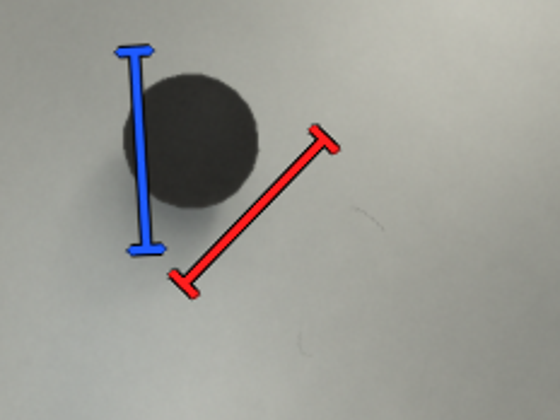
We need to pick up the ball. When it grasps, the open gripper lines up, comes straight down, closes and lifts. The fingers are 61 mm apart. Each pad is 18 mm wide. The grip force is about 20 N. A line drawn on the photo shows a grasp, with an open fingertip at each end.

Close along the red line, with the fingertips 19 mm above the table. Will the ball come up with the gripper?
No.
